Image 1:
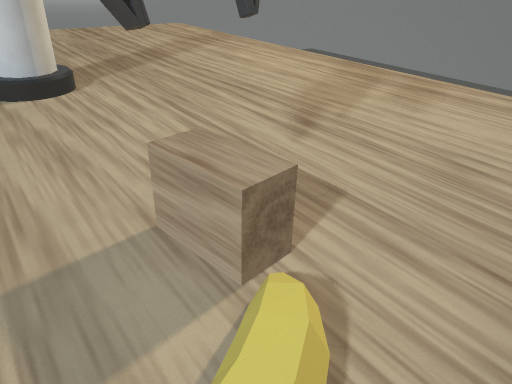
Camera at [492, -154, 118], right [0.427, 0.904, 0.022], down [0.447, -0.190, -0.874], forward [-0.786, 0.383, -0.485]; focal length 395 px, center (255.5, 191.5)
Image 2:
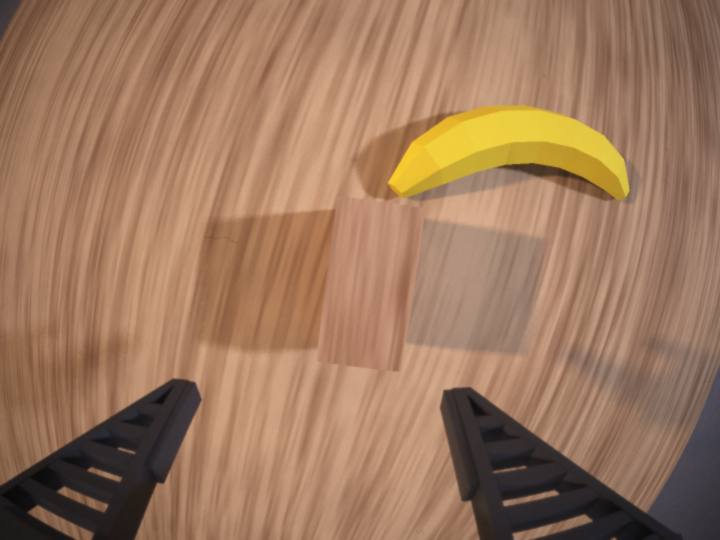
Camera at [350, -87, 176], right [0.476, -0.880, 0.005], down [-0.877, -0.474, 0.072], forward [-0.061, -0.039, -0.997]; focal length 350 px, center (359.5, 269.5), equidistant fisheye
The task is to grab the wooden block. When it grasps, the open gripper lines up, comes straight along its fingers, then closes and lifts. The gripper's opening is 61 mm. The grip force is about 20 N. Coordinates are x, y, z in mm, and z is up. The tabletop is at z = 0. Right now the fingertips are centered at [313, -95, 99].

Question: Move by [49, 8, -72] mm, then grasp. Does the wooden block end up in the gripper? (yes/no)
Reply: yes

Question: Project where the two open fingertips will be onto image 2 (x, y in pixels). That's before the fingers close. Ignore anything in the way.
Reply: [301, 220] and [442, 222]
